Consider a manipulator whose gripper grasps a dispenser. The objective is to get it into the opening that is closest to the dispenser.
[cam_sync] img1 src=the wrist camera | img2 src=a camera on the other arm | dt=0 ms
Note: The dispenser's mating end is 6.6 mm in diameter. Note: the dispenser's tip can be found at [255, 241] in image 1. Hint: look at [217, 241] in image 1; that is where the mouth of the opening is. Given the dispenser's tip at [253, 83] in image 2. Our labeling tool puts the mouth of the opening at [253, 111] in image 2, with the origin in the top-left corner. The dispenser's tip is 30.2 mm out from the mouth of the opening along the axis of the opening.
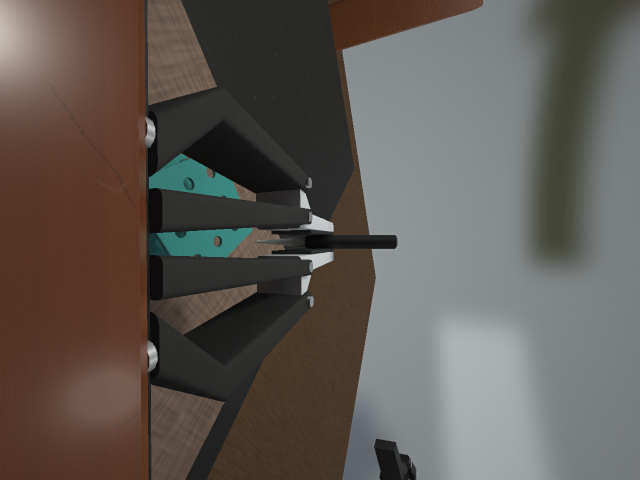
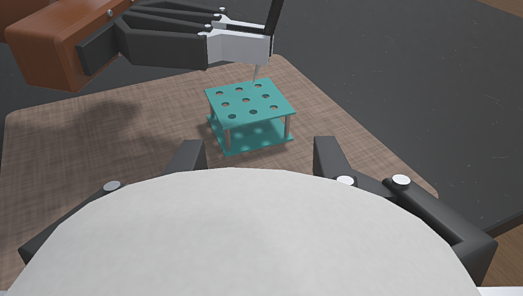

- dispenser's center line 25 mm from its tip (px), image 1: [294, 241]
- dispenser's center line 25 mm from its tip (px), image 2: [260, 58]
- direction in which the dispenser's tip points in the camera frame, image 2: [-0.26, 0.68, 0.69]
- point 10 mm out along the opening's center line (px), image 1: [229, 241]
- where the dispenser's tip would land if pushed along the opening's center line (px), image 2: [253, 112]
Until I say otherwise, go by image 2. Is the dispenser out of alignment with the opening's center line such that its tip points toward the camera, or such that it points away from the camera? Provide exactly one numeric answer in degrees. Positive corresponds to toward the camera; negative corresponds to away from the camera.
-4
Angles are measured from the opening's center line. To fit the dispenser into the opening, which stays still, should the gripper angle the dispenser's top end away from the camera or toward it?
Angle the top end 4 degrees away from the camera.
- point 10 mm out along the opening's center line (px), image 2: [253, 102]
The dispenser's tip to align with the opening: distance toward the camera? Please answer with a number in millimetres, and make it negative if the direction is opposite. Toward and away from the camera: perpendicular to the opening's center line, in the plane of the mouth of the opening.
-0.7
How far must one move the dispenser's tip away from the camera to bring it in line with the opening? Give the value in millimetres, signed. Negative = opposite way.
0.7
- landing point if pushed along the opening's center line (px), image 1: [217, 242]
